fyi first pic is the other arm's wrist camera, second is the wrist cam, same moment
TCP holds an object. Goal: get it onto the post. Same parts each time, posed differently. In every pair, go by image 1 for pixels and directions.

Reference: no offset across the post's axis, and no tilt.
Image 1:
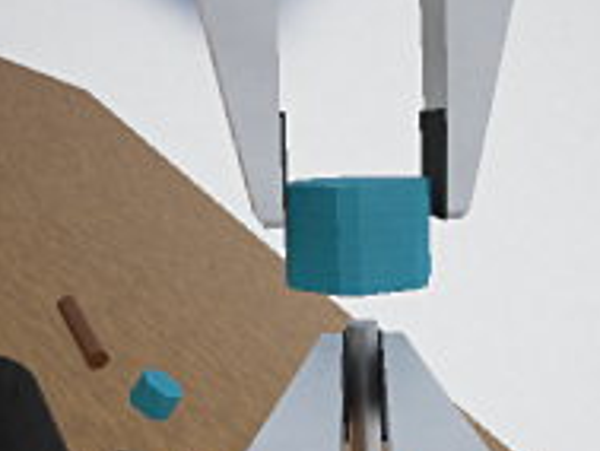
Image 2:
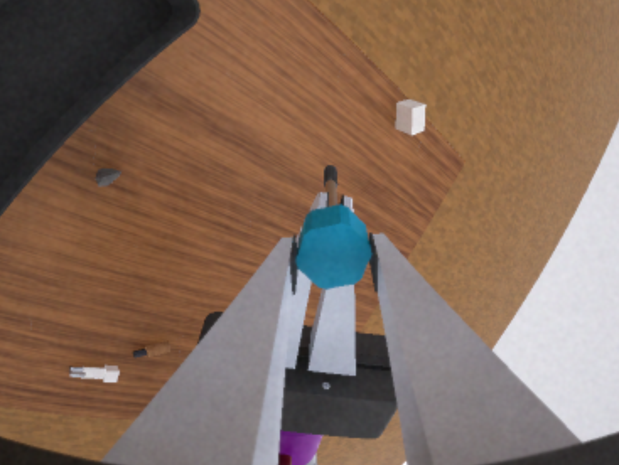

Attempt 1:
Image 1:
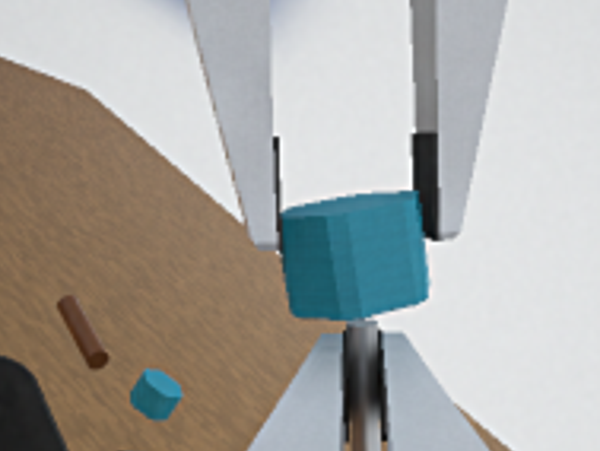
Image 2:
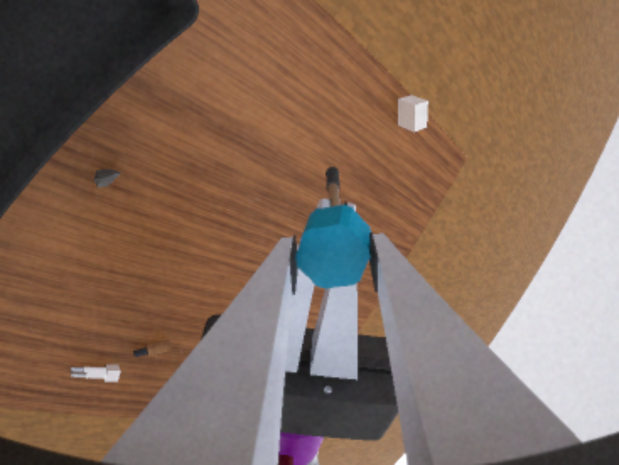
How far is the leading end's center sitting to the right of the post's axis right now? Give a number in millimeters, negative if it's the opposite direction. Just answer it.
0.1

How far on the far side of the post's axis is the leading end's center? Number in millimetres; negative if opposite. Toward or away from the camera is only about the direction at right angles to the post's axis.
2.5
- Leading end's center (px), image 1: (361, 300)
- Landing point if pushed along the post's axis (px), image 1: (362, 319)

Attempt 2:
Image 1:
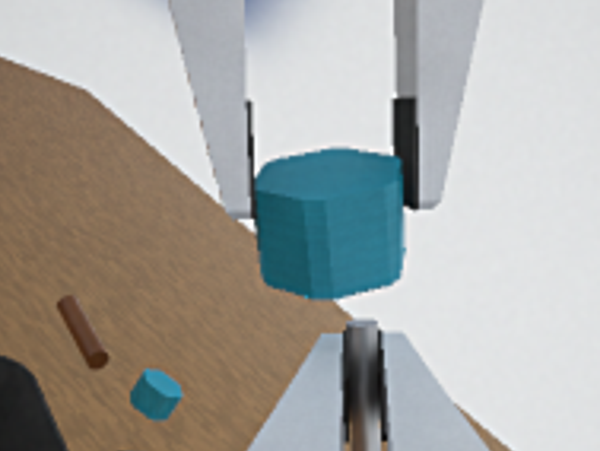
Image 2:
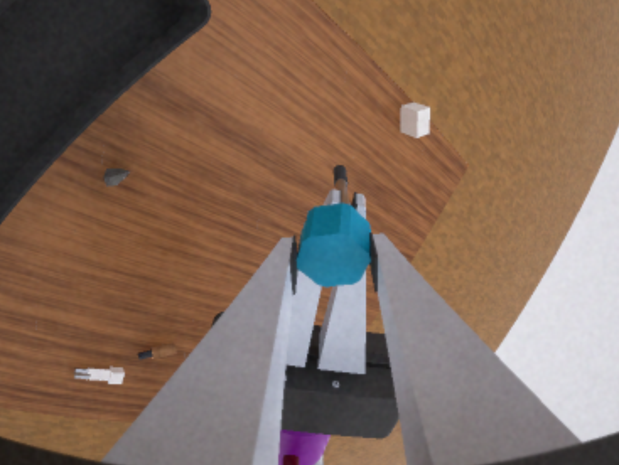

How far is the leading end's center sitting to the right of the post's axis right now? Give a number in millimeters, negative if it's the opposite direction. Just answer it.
-5.2

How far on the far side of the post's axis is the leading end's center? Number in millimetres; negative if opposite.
1.3
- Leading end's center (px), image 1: (335, 266)
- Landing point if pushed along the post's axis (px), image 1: (337, 321)

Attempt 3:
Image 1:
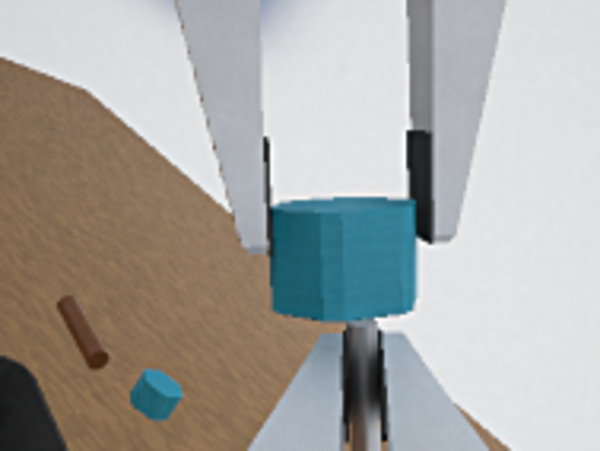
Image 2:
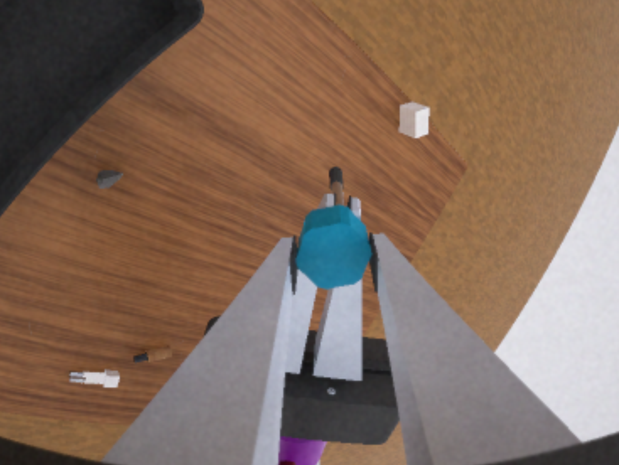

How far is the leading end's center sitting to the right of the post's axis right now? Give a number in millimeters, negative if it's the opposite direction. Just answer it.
-3.1

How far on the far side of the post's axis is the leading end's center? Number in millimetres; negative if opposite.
-1.9
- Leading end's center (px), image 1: (346, 304)
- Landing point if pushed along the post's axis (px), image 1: (347, 325)

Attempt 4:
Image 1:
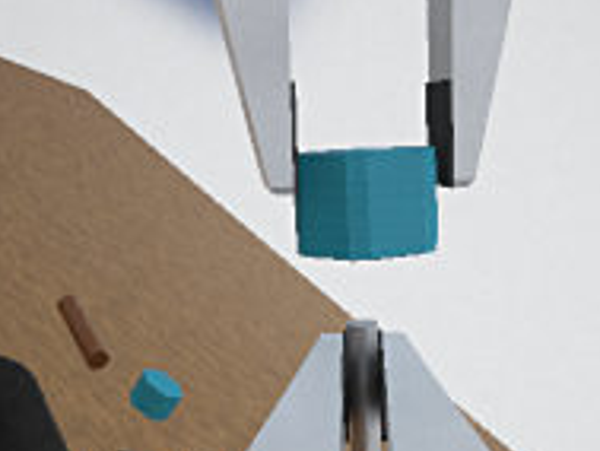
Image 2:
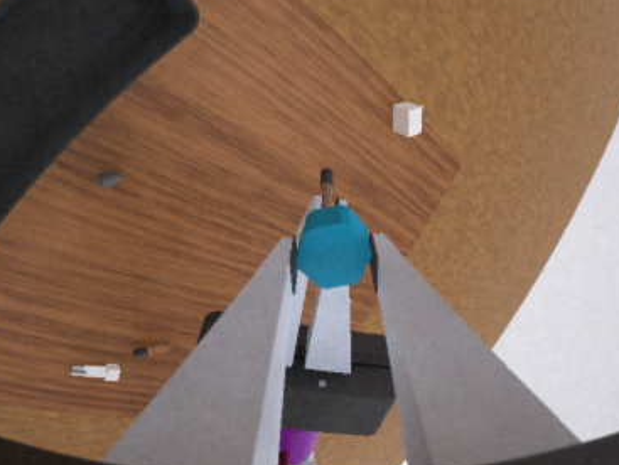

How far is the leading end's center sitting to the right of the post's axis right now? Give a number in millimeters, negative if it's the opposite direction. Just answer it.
2.1

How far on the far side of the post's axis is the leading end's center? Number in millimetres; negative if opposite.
4.3
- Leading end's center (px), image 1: (369, 248)
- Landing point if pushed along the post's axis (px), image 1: (371, 317)

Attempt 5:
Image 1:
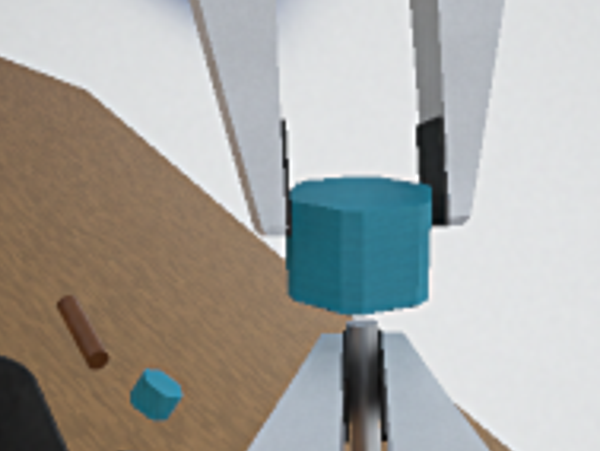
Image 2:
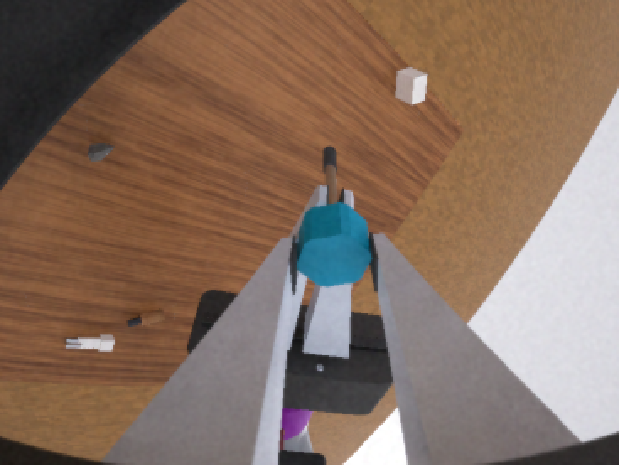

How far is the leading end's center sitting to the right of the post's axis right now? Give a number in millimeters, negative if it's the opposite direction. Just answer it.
-0.3

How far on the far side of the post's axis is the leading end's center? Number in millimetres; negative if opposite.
1.6
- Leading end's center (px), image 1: (359, 288)
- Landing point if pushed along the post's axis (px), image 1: (360, 320)
